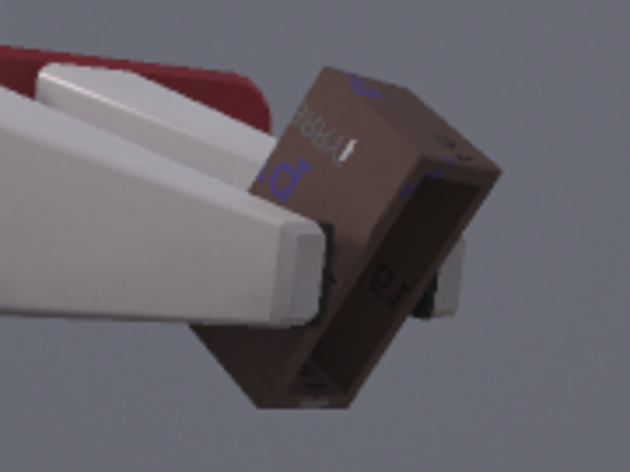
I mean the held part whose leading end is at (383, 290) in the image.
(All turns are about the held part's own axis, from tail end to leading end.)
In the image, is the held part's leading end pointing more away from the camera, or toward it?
Toward
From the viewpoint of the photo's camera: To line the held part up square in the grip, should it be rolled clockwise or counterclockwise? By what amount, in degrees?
5.8° counterclockwise
